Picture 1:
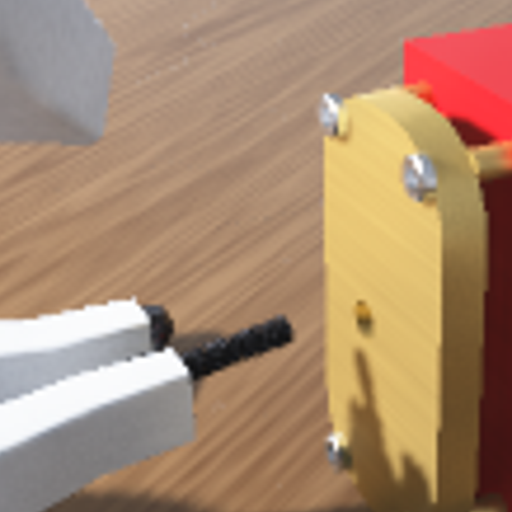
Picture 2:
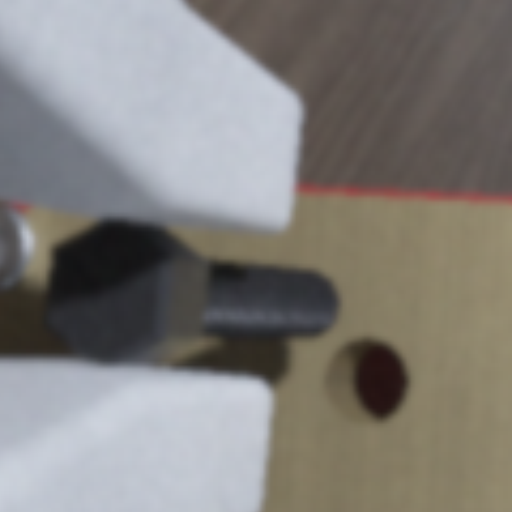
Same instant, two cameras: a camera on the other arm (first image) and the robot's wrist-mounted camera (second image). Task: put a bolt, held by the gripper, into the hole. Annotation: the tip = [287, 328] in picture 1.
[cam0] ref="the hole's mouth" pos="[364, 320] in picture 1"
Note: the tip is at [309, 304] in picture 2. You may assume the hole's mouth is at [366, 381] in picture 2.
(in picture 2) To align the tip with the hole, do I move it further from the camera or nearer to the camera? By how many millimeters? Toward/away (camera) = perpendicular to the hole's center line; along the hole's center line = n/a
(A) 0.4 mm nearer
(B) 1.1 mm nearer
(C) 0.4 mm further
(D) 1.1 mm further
B
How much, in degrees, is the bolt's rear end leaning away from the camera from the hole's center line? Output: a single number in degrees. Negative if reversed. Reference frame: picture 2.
7
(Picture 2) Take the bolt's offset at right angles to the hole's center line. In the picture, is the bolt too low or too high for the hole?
It's too high in the picture.
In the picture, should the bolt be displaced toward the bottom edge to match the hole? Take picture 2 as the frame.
Yes
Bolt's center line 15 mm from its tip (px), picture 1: [201, 362]
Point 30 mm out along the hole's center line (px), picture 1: [188, 366]
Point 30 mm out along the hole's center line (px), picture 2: [221, 383]
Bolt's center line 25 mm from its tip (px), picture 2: [119, 293]
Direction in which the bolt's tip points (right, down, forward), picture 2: [0.26, 0.01, 0.96]
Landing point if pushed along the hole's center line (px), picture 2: [355, 309]
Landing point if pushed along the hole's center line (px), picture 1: [349, 313]
